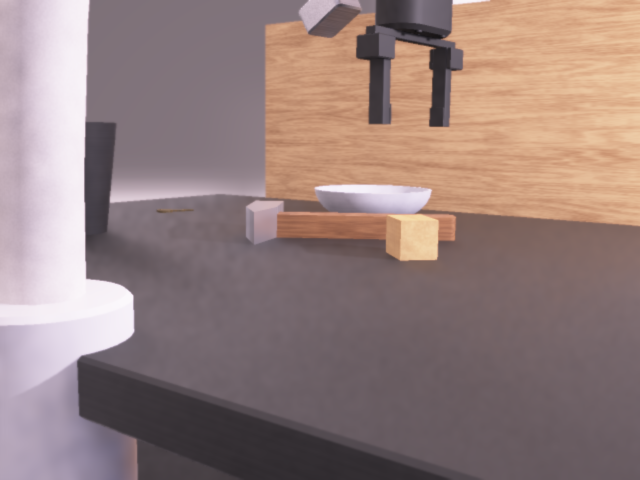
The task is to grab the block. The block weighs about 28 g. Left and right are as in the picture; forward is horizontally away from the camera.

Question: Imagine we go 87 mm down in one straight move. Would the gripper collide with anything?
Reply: Yes
